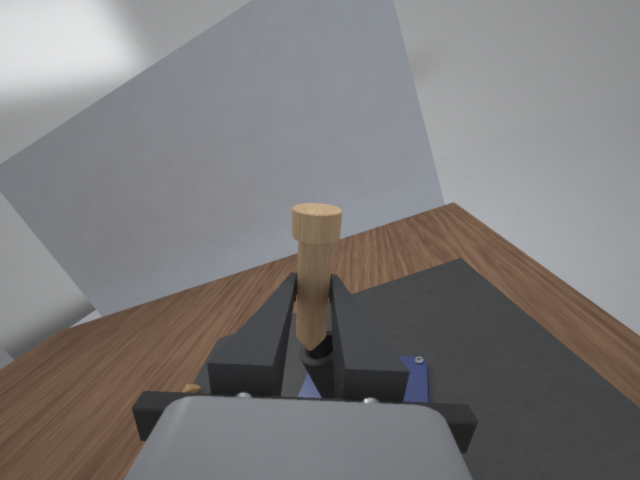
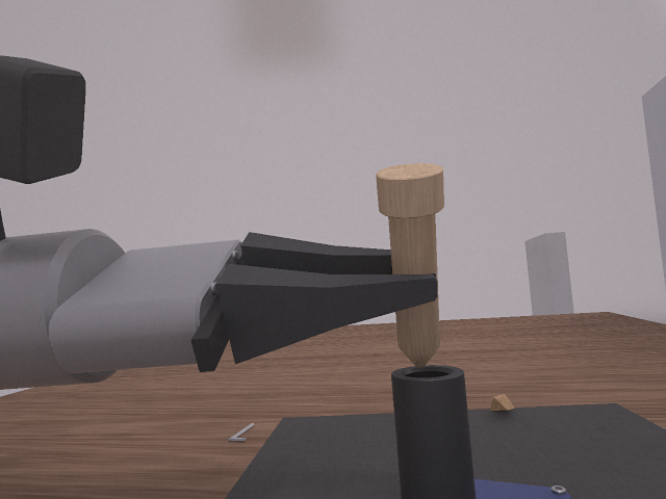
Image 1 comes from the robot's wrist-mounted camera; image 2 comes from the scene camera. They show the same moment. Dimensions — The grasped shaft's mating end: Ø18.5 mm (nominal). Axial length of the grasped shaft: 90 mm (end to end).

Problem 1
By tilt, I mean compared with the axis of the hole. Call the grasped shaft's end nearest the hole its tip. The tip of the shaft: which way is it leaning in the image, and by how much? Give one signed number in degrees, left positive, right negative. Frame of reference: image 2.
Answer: 1.5°
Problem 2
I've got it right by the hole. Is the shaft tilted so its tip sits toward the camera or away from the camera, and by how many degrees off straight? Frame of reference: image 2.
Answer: Tip away from the camera, 25.4°
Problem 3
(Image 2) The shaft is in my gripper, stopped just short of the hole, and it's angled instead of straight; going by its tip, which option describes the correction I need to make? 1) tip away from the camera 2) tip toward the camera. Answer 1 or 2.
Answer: 2
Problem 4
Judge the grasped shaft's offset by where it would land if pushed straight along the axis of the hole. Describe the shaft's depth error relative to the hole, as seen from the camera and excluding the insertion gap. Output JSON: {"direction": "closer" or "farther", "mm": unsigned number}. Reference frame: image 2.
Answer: {"direction": "farther", "mm": 6.6}
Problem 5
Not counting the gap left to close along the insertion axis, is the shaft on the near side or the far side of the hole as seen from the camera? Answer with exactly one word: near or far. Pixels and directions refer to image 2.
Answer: far
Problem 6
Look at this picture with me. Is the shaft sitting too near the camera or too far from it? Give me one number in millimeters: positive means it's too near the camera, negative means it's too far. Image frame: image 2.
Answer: -6.6 mm
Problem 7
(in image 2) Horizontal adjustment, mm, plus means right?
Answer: 2.7 mm
